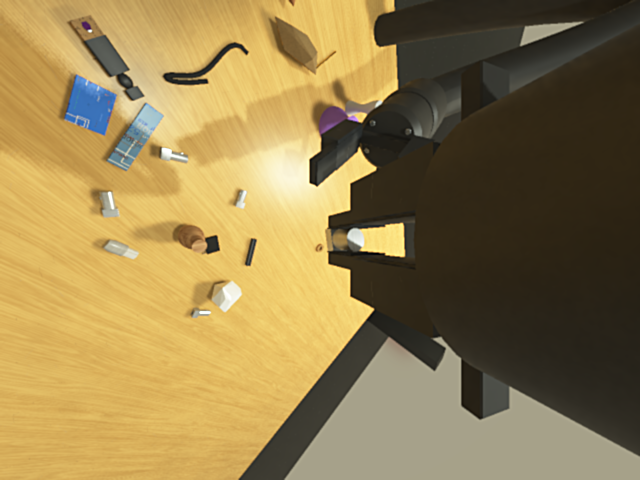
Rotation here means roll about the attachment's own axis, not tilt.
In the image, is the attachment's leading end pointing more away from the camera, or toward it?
away
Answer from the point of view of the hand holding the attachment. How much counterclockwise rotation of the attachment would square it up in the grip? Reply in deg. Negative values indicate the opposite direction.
-9
